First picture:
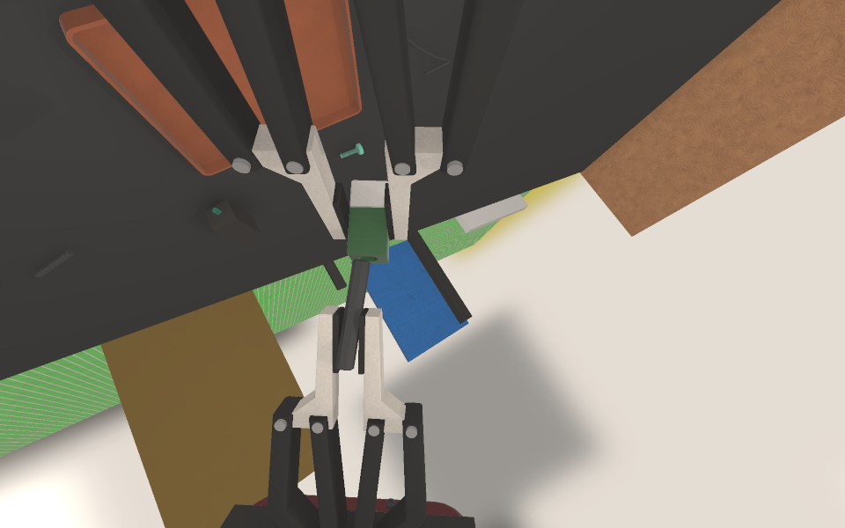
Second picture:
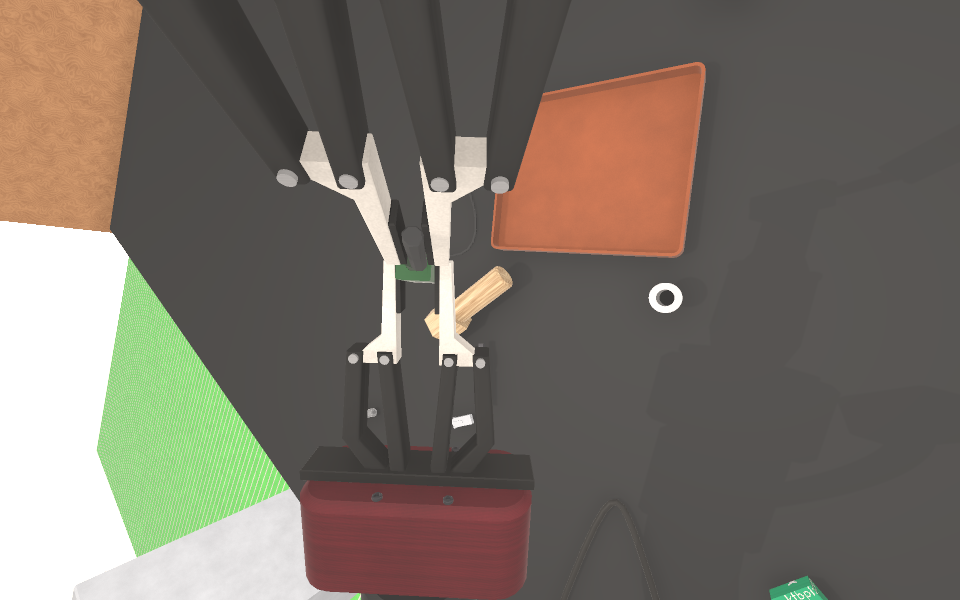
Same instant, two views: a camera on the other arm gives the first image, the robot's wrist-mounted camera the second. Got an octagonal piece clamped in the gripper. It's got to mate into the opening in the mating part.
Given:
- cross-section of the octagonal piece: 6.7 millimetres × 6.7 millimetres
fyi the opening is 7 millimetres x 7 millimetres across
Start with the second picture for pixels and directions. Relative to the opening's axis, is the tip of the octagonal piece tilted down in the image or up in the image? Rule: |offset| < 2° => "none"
Down
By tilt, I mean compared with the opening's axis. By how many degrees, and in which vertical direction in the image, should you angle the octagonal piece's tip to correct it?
7° up
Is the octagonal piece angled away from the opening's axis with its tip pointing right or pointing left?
Left
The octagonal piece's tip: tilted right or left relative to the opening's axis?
Left
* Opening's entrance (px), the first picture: (368, 258)
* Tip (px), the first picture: (361, 260)
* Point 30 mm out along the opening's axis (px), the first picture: (365, 333)
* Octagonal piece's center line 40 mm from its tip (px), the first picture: (345, 361)
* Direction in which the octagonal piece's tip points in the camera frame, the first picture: [0.13, -0.98, 0.13]
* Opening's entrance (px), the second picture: (413, 262)
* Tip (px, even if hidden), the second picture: (419, 263)
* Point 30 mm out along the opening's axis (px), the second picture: (396, 254)
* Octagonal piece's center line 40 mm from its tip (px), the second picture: (413, 238)
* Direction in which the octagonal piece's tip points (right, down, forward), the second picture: [-0.11, 0.10, 0.99]
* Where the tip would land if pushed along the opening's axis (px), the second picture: (419, 263)
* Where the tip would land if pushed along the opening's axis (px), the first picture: (362, 258)
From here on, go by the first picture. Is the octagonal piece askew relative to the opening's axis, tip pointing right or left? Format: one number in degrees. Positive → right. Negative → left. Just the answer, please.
6
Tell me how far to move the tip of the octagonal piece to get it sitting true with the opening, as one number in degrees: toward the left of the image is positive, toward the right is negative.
6°
